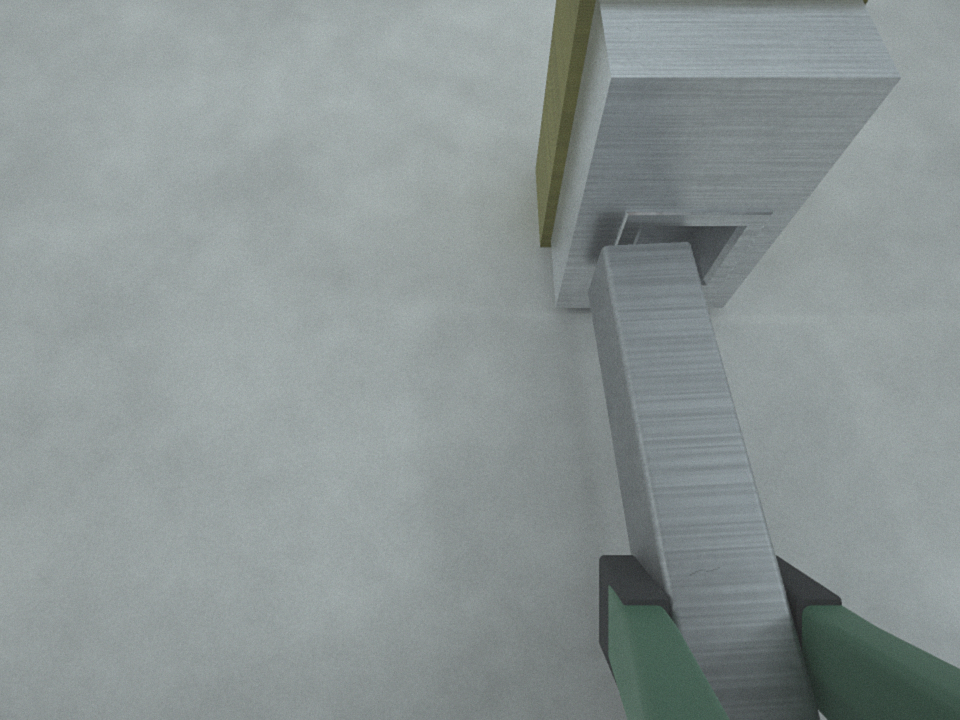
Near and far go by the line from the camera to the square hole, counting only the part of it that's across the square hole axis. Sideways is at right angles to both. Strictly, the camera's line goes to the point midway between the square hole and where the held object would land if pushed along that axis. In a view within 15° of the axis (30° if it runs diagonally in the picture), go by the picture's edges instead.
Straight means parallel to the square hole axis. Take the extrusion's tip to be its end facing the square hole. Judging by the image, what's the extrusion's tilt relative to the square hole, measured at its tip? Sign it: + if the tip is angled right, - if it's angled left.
-3°
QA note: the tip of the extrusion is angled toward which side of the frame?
Left
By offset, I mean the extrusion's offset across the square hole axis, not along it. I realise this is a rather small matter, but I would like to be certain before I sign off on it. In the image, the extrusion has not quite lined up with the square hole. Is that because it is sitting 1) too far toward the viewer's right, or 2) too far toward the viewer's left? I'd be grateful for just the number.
2
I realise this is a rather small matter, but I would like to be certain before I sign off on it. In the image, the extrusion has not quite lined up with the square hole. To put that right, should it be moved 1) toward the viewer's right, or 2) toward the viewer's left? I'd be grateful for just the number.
1
